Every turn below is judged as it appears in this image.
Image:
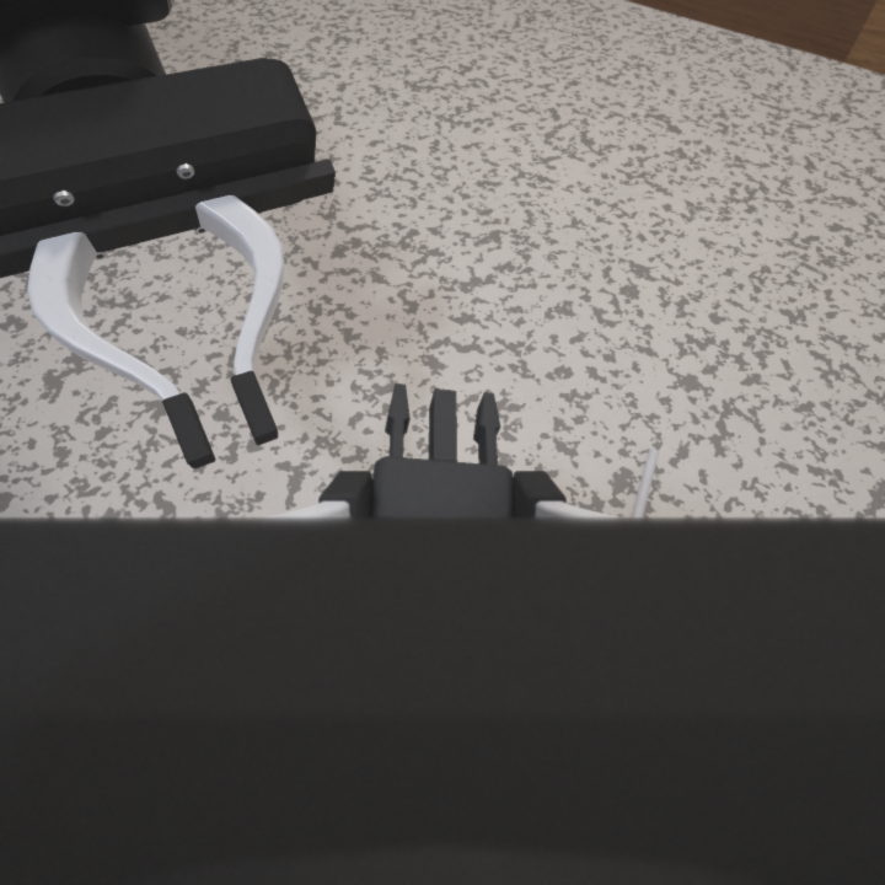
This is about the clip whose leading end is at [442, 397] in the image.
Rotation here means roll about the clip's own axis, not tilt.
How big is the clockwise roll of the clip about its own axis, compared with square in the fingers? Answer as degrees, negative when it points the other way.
10
